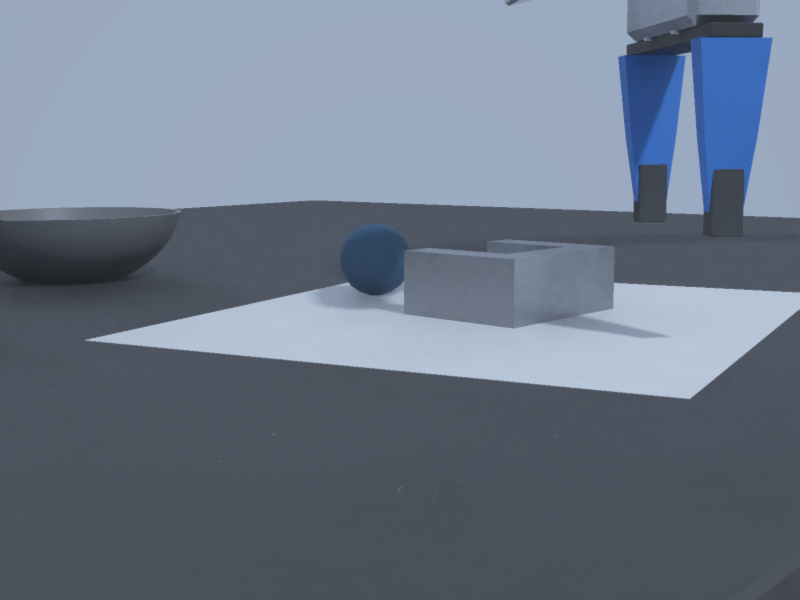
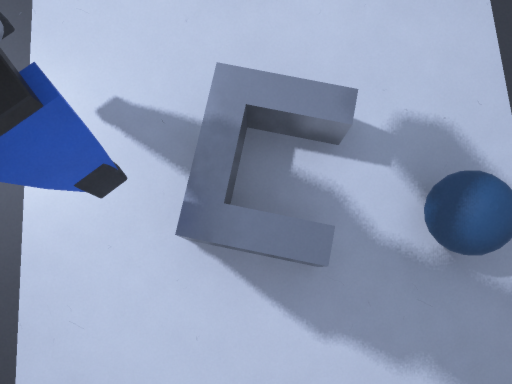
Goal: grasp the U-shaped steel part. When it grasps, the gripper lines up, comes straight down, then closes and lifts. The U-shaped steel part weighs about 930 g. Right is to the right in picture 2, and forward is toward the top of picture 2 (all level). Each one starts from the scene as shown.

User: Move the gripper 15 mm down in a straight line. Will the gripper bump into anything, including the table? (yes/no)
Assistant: no

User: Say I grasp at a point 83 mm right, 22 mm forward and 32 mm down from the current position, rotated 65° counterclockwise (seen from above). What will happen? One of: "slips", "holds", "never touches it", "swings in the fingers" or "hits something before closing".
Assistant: slips

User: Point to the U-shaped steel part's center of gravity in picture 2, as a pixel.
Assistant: (255, 165)

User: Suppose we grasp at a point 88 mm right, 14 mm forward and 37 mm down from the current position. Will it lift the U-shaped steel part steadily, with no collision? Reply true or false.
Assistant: true

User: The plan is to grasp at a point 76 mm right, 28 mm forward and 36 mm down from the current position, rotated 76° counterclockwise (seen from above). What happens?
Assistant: It slips out as the fingers close.

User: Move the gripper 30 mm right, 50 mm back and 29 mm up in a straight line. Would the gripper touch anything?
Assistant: No.

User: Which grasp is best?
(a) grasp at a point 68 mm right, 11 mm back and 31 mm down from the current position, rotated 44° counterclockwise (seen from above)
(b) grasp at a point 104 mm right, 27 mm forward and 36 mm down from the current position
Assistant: (a)

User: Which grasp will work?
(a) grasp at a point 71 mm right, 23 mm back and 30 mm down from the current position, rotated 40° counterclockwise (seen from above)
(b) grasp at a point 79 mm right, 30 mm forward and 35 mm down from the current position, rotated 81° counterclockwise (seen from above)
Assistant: (a)

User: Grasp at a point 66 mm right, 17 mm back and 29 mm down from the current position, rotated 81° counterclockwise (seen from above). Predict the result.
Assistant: A finger hits the U-shaped steel part on the way in.

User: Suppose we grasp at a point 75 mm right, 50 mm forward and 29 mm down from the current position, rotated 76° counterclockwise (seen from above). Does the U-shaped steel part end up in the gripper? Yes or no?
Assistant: No
